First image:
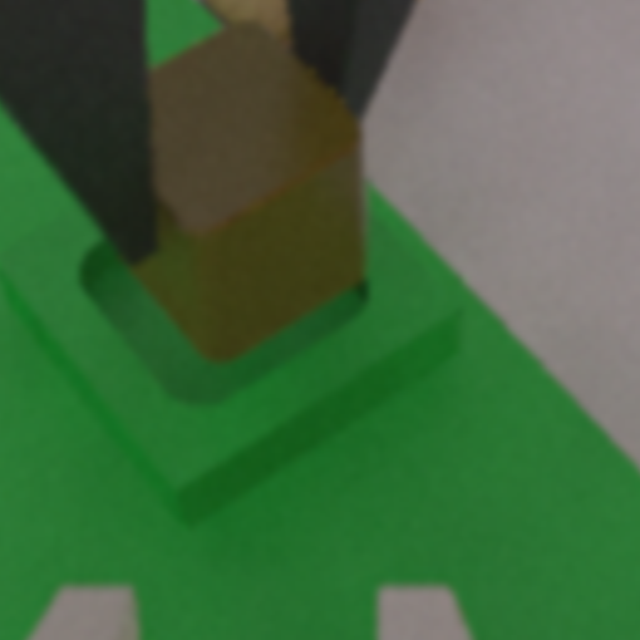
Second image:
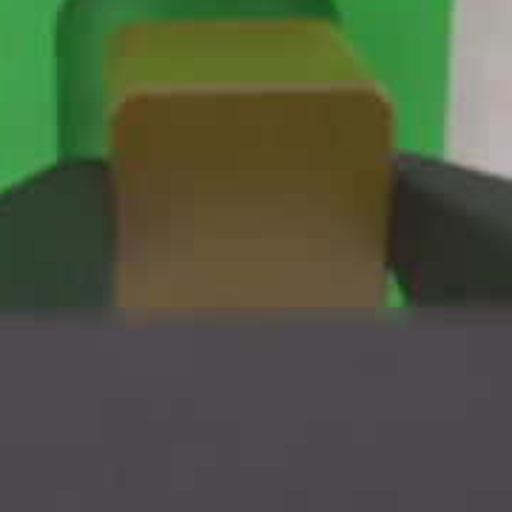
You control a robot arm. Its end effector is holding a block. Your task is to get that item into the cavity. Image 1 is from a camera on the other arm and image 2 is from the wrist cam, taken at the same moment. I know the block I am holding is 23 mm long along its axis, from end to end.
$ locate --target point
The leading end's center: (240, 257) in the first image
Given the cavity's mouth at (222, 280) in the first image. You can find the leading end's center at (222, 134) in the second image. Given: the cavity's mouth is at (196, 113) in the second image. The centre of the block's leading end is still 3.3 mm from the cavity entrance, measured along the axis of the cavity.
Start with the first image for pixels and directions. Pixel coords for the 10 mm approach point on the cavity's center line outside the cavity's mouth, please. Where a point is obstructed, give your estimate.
(214, 223)

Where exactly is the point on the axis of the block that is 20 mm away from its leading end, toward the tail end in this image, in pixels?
(226, 136)

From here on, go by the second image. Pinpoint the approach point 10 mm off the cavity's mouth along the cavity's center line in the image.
(205, 146)

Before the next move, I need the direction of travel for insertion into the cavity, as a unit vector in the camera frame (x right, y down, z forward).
[0.01, -0.30, 0.95]

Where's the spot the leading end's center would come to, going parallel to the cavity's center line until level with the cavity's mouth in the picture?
(219, 123)

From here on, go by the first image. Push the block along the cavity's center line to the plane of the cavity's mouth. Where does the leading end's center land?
(242, 276)

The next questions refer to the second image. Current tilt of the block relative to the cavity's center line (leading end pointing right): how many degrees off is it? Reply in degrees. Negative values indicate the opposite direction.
0

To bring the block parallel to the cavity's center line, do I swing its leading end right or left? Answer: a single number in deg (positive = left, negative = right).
0

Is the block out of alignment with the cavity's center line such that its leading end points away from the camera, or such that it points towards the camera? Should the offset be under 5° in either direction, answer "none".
none

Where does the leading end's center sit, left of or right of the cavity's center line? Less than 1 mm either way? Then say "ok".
Right

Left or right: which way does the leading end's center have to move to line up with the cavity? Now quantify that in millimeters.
Left, 2 mm

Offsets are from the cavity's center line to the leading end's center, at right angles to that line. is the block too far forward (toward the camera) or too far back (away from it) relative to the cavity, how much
too far back, 1 mm

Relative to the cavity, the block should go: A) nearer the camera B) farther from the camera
A
